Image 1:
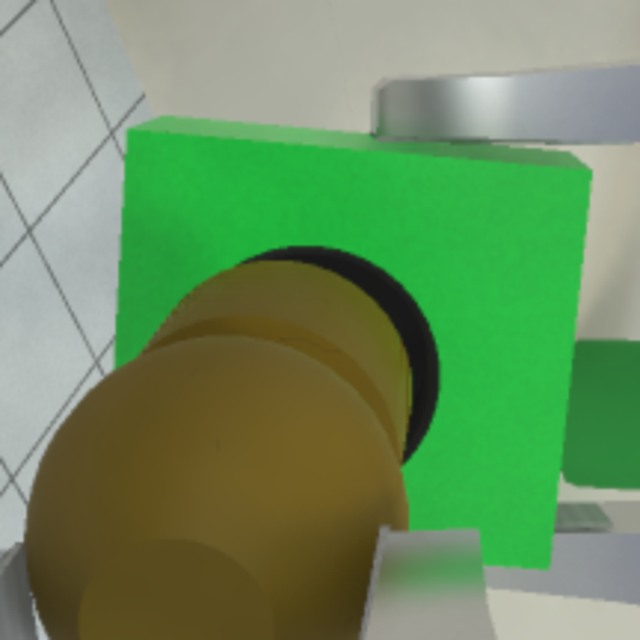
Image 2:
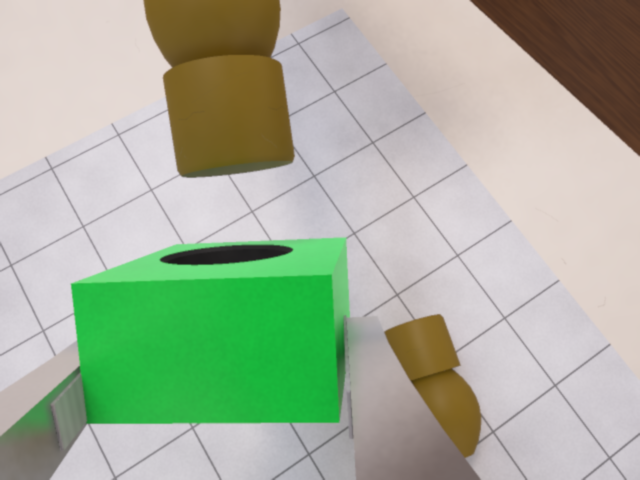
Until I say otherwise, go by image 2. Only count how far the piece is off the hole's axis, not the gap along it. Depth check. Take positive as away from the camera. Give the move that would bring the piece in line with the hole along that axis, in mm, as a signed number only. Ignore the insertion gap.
-0.7
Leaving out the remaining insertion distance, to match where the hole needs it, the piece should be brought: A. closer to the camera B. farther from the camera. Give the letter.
A
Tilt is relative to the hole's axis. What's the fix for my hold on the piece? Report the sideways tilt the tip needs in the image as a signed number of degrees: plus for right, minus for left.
-4°
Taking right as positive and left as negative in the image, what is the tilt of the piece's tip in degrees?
4°
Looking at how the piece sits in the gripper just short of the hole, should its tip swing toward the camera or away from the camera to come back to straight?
Its tip should swing 4° away from the camera.
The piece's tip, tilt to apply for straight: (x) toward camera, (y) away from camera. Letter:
y
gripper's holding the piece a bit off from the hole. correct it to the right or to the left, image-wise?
to the left
